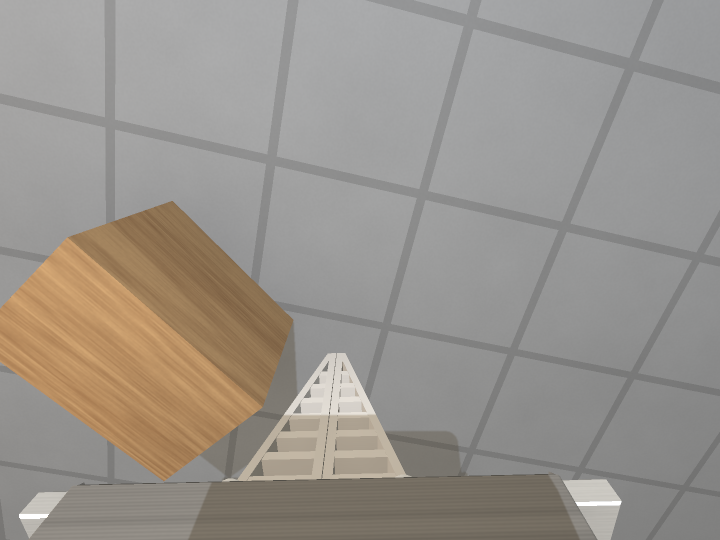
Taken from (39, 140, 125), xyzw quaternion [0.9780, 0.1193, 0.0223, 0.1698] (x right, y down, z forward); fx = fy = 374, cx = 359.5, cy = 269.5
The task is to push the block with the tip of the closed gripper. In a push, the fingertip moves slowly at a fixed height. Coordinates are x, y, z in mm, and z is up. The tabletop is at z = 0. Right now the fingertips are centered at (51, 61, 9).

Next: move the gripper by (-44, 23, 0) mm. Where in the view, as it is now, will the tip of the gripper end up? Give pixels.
(224, 283)

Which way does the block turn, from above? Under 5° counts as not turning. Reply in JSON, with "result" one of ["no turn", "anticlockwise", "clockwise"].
{"result": "anticlockwise"}
